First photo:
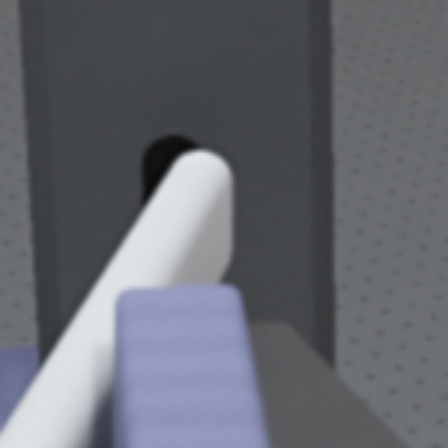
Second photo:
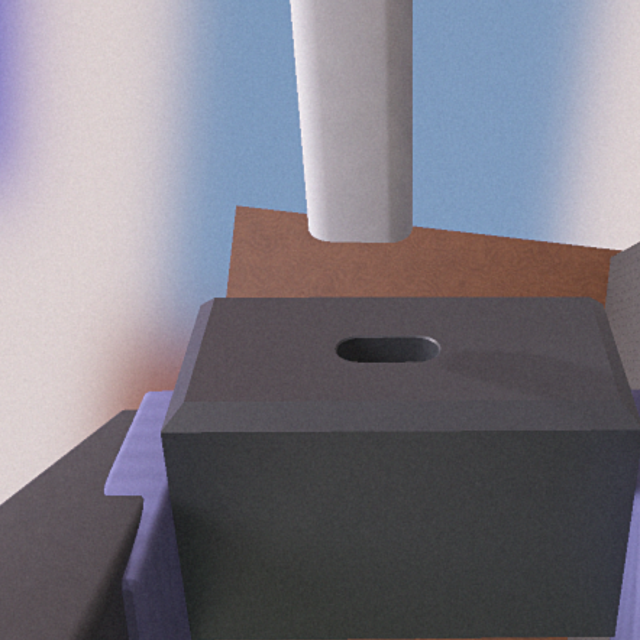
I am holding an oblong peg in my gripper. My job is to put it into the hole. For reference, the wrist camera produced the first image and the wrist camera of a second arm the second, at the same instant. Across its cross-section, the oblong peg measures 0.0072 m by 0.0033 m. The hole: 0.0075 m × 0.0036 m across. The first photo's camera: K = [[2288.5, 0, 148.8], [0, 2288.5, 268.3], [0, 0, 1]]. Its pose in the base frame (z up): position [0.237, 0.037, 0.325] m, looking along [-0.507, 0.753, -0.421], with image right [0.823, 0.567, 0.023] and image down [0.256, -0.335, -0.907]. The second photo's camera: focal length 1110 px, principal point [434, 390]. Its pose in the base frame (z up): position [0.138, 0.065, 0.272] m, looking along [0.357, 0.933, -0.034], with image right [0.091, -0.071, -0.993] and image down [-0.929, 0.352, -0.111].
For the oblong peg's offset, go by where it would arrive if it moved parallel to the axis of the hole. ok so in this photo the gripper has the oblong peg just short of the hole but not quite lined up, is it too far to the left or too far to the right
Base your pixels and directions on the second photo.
too far to the left

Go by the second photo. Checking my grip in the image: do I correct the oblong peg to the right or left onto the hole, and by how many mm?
Right, 1.8 mm

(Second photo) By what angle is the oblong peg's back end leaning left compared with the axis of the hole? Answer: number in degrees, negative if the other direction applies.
0
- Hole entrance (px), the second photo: [387, 348]
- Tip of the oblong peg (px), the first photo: [200, 216]
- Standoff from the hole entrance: 9.2 mm

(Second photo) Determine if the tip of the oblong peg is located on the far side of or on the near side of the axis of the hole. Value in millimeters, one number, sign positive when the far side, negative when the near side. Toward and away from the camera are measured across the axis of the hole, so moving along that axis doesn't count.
1.2

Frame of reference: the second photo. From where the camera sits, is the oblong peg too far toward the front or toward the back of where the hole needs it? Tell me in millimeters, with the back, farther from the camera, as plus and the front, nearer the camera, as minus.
+1.2 mm
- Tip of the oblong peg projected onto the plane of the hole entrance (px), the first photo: [192, 167]
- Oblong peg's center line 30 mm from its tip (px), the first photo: [75, 436]
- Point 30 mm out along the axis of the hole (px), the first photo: [201, 394]
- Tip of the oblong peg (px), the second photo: [360, 227]
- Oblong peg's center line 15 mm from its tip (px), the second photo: [352, 27]
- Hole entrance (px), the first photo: [174, 198]
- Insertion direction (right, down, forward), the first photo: [-0.03, -0.33, 0.94]

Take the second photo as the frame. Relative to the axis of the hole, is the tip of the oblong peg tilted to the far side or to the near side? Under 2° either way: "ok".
Far side
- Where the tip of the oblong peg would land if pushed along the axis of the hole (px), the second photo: [363, 340]

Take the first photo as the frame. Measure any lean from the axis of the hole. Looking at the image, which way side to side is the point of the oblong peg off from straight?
Right

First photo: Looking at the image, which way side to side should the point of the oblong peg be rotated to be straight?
Left
